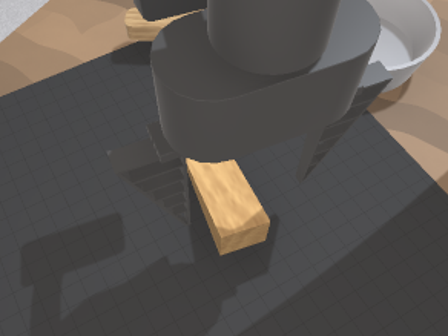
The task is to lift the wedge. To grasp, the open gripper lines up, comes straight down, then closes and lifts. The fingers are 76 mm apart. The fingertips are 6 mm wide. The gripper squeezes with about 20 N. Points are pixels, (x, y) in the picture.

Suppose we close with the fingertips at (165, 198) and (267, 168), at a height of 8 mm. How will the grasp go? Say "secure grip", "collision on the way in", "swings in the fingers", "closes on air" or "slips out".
secure grip
